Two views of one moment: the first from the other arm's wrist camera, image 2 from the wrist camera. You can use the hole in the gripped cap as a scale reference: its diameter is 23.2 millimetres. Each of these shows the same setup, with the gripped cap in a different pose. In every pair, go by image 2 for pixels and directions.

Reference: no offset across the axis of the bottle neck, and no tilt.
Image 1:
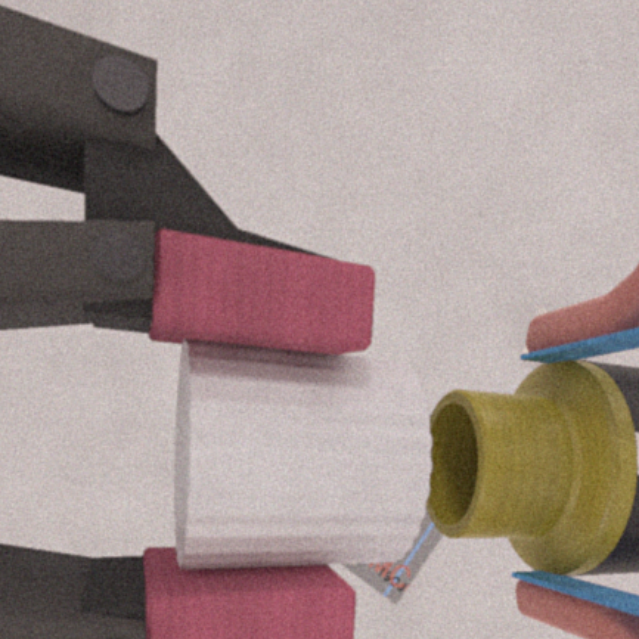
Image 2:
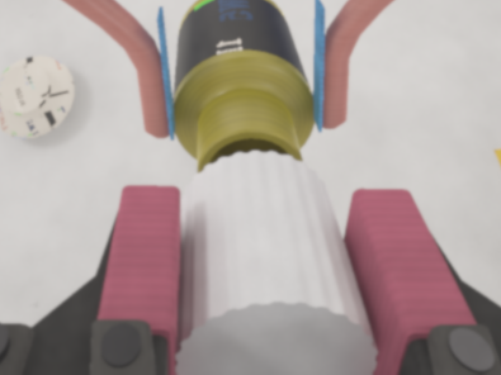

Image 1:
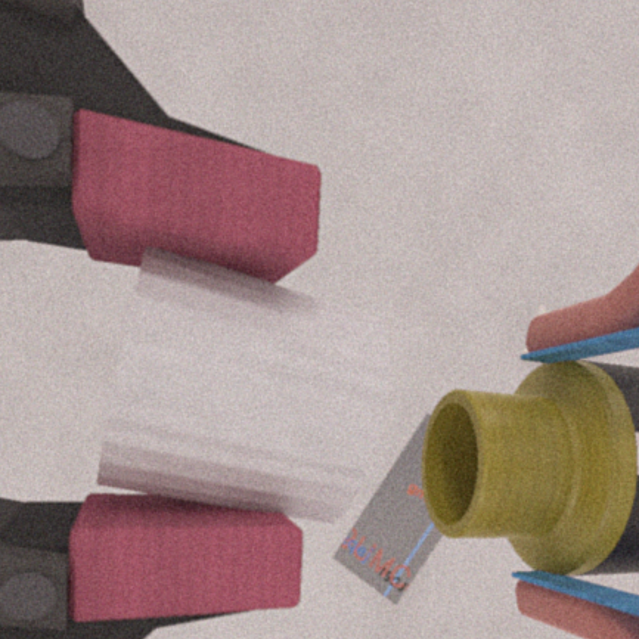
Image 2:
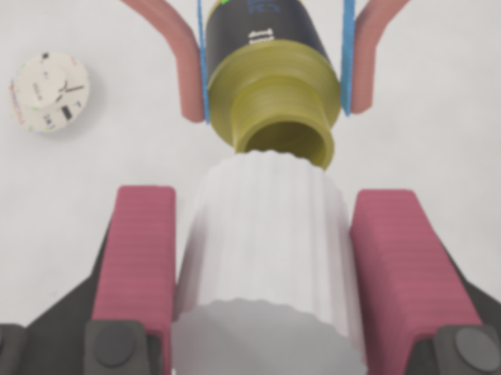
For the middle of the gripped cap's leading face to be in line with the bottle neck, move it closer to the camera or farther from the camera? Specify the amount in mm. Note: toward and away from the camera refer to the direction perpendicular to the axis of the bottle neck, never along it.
2.3 mm farther
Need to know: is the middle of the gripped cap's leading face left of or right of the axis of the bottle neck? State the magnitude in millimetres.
5.1 mm left
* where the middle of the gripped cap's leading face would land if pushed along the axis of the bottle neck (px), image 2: x=260, y=149

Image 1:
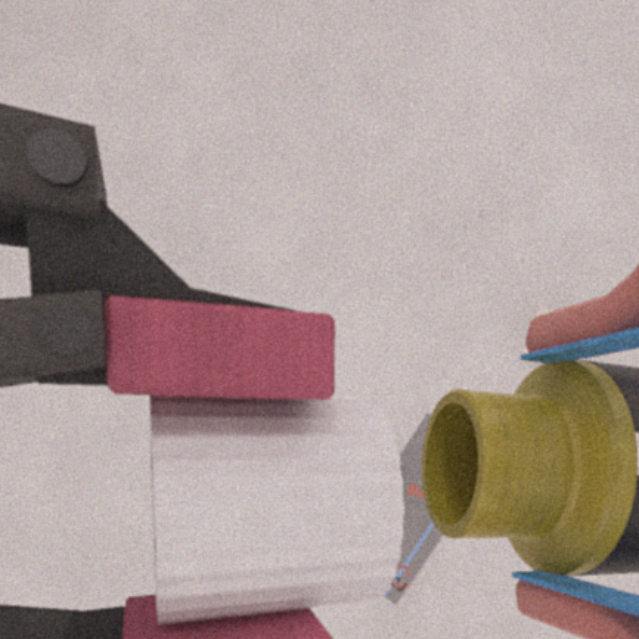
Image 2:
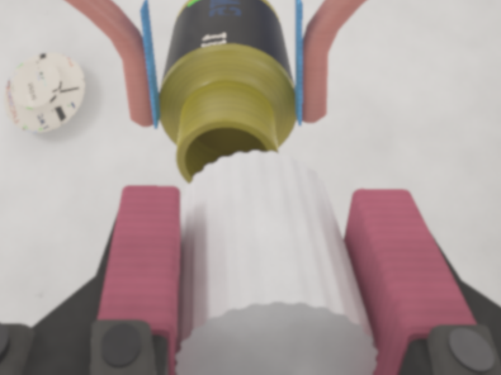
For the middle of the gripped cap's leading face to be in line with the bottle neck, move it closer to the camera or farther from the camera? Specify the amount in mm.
0.4 mm closer
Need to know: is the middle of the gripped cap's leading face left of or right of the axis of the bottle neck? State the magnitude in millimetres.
5.3 mm right
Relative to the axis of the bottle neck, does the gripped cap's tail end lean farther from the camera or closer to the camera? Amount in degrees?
1° farther
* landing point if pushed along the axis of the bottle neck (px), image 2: x=252, y=163

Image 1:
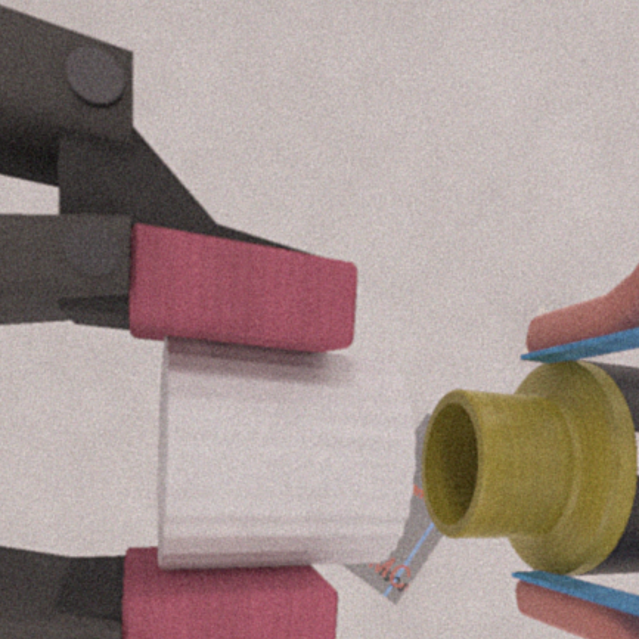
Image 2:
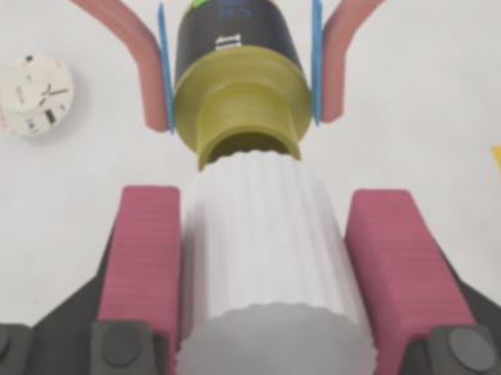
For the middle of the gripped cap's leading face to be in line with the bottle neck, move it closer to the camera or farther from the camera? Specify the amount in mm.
0.1 mm farther
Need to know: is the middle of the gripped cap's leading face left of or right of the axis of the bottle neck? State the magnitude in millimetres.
0.0 mm
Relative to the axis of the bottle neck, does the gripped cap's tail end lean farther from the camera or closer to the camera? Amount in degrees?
0°
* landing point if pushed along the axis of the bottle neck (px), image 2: x=249, y=165

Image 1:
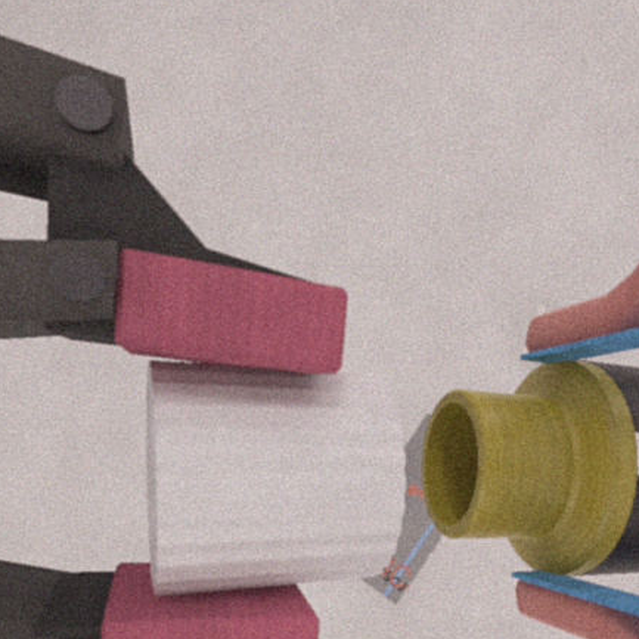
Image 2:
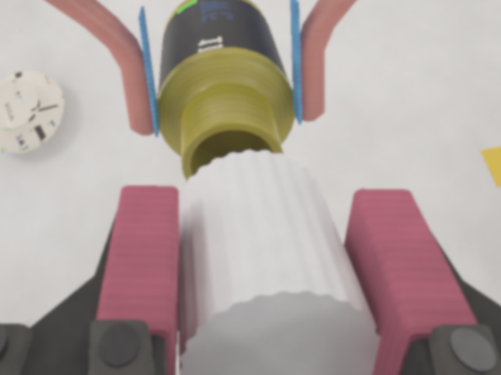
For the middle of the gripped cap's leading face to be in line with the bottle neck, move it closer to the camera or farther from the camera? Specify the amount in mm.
0.4 mm closer
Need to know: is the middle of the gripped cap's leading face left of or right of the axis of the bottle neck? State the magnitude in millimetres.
2.0 mm right
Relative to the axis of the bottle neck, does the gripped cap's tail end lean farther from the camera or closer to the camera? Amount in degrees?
1° closer
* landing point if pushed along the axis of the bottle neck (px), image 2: x=242, y=164
